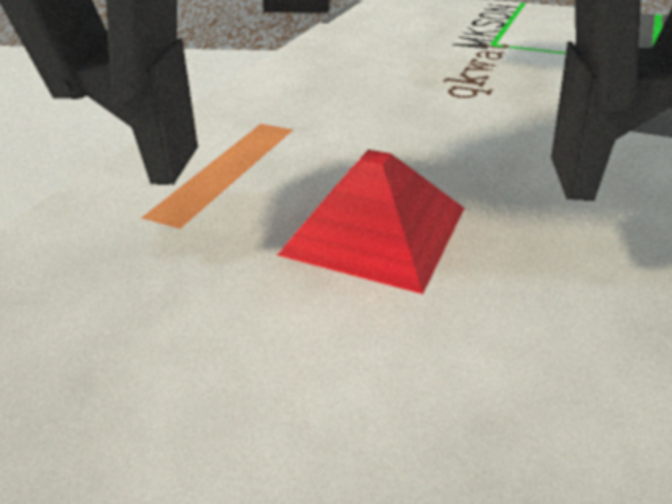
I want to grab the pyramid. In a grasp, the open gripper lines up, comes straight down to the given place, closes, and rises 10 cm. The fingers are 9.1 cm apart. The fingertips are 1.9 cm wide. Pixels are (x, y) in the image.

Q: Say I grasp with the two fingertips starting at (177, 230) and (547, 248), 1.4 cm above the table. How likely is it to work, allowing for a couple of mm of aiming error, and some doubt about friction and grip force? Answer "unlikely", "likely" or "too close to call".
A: unlikely
